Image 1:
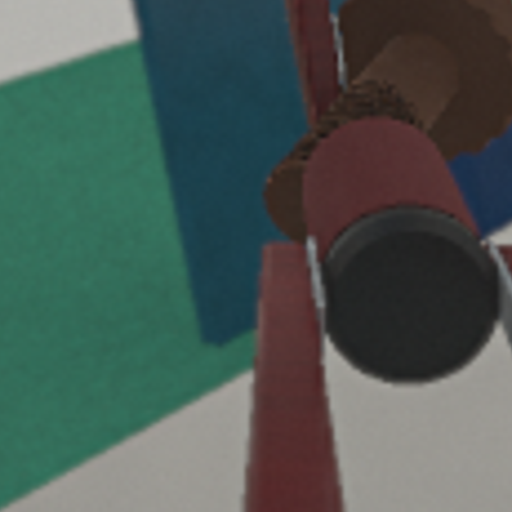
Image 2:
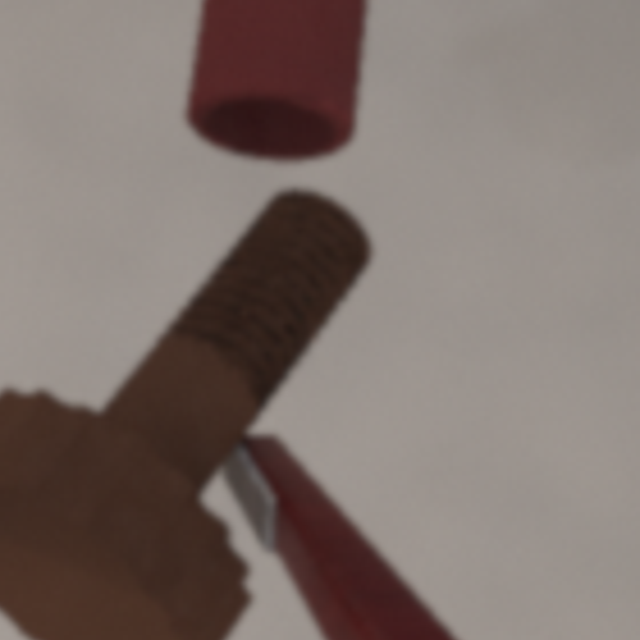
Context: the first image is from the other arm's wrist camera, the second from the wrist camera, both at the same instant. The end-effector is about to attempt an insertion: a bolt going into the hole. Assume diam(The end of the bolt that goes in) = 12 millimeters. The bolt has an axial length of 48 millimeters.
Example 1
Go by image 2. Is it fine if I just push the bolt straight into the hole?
Not yet. Tilt the bolt's back end 24° to the right and 19° further from the camera, pivoting on its tip. Move the bolt 6.2 mm to the left and 6.7 mm nearer to the camera. Then guide it straight in.
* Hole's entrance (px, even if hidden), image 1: [375, 187]
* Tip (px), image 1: [305, 208]
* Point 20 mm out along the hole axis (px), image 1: [359, 135]
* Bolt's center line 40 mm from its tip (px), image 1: [422, 66]
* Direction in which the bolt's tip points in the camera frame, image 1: [-0.48, 0.35, -0.81]
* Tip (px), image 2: [320, 230]
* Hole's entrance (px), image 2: [268, 128]
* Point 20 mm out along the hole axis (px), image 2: [244, 315]
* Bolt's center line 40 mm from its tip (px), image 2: [101, 516]
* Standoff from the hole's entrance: 7.7 mm
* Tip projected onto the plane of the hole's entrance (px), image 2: [327, 162]
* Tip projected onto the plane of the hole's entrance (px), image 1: [309, 231]
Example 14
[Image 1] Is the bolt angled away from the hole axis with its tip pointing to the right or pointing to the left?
Left
